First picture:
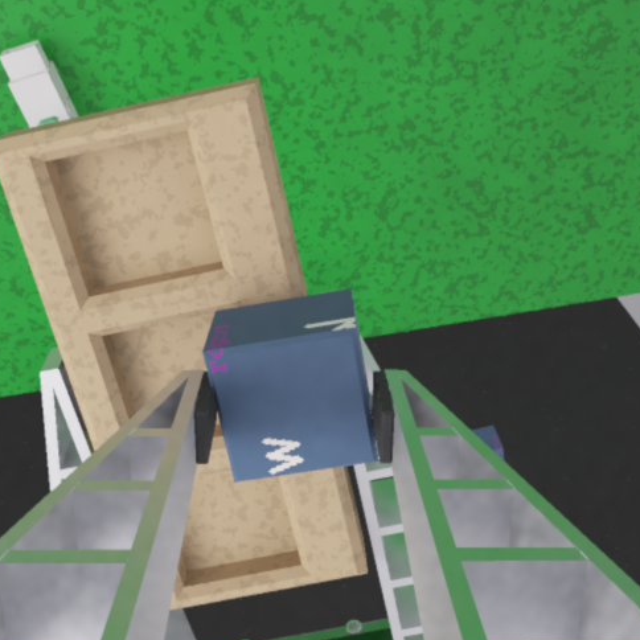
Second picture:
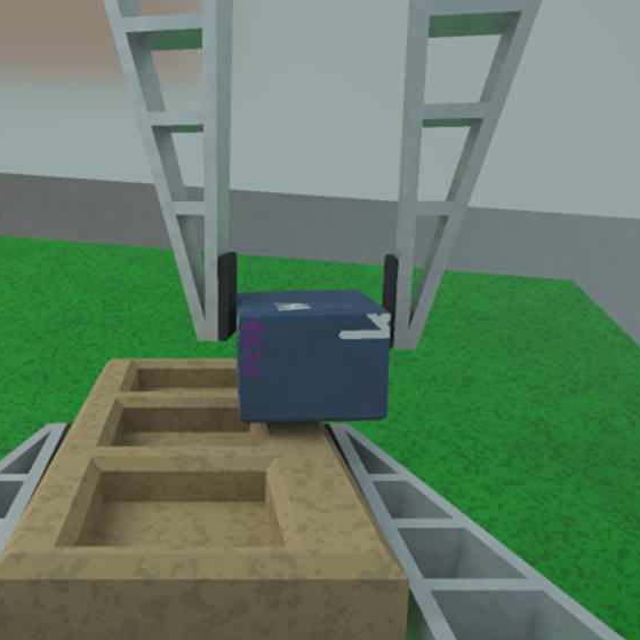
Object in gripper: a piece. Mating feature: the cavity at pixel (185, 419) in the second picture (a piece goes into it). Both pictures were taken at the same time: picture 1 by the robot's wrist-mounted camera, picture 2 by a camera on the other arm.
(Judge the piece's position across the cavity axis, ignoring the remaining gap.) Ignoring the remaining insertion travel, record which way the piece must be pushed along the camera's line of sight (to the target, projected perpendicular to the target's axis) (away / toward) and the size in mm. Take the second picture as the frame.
Toward, 4.2 mm
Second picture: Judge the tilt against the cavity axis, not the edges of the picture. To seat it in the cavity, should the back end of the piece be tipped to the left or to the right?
right
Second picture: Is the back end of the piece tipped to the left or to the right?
left
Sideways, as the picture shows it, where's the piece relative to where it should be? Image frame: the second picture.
Too far right
